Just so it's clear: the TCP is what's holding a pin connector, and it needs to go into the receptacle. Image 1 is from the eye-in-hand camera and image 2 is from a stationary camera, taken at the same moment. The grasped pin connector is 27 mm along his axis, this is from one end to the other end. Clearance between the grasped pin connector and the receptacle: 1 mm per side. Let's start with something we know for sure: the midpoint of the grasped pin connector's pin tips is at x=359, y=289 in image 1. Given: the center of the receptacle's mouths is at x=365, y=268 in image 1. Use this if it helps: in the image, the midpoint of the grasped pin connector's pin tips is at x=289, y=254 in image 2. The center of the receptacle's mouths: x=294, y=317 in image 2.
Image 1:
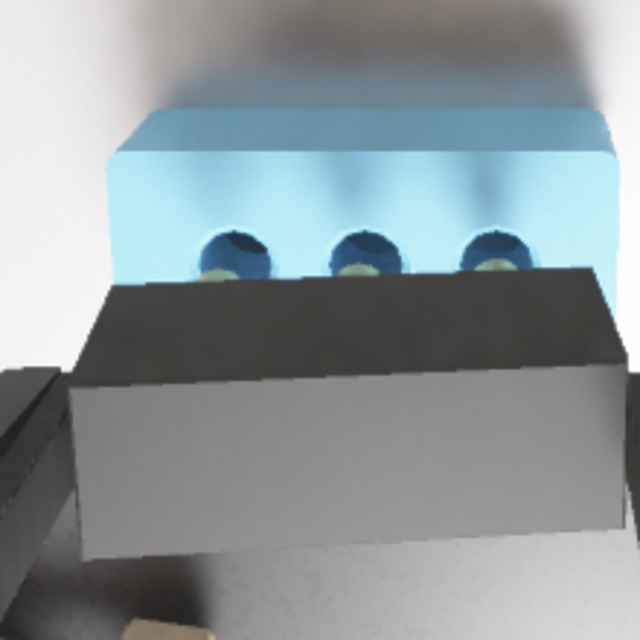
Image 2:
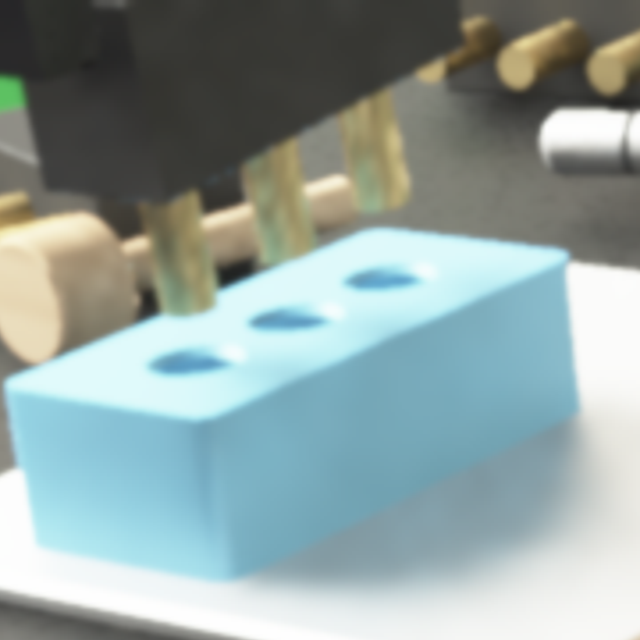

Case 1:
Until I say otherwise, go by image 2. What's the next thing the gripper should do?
Swing the pin connector's rear end 4 degrees right and 4 degrees to the far side, pivoting on its leading end. Then guide it straight in.
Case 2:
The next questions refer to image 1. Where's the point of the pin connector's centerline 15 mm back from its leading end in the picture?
x=357, y=371
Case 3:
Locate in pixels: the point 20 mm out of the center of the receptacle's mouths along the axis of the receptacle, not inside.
x=339, y=372
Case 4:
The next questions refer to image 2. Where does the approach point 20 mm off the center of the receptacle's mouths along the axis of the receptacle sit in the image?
x=263, y=75
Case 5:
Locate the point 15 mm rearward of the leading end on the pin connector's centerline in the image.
x=253, y=76
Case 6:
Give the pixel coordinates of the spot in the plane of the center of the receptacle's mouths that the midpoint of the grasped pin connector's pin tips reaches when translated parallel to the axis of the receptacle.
x=297, y=318
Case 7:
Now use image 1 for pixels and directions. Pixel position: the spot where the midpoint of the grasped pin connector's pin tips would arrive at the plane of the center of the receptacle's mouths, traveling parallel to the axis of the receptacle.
x=365, y=264
